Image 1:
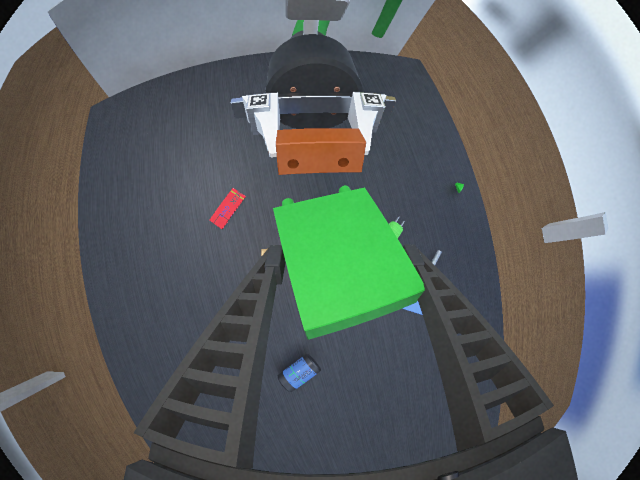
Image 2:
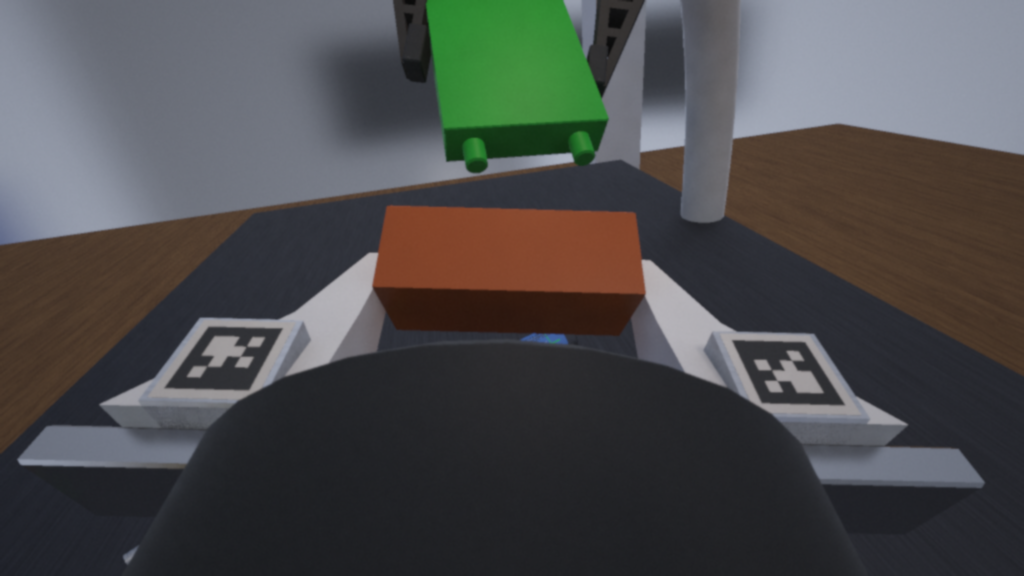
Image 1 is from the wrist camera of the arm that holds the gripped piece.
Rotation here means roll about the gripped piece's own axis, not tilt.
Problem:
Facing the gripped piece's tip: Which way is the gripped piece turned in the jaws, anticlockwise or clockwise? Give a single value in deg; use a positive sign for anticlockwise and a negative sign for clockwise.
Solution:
-2
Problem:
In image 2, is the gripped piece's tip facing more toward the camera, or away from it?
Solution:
toward
